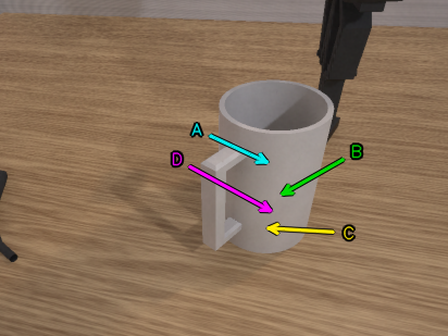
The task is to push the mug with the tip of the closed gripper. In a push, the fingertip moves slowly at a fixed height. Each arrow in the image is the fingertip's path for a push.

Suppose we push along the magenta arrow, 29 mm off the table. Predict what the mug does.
It slides, and turns counterclockwise by about 40° (seen from above).
